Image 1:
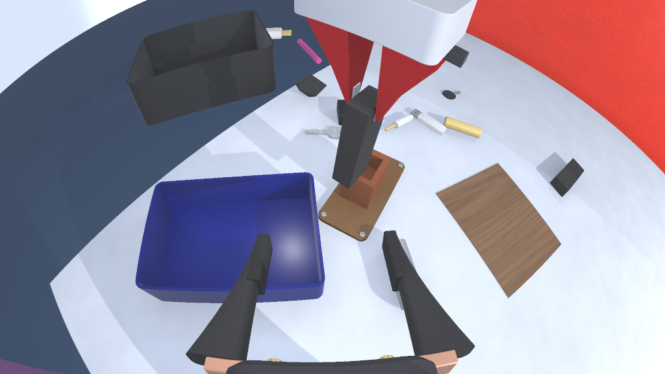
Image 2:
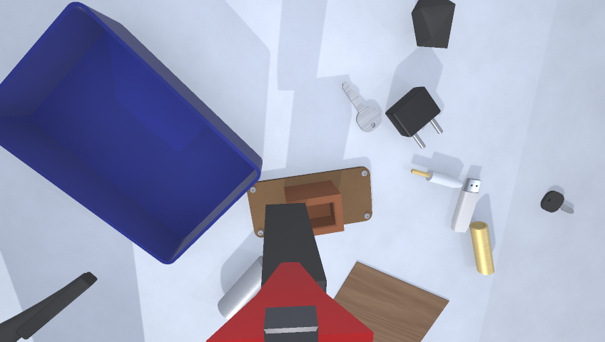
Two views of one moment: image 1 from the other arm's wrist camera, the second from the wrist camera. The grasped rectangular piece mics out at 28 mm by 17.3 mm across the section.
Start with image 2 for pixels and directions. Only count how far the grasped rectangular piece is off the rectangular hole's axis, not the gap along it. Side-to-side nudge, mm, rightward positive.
21.1 mm

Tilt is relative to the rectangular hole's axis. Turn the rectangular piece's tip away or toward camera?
away

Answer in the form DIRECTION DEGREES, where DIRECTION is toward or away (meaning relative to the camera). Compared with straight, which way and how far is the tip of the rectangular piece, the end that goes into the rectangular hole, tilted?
toward 3.3

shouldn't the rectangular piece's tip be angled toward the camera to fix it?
no

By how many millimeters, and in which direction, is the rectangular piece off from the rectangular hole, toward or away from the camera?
10.4 mm toward the camera

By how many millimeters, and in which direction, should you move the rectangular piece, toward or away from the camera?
10.4 mm away from the camera

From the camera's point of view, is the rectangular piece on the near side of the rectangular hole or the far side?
The near side.

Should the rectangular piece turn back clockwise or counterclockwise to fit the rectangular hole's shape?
counterclockwise
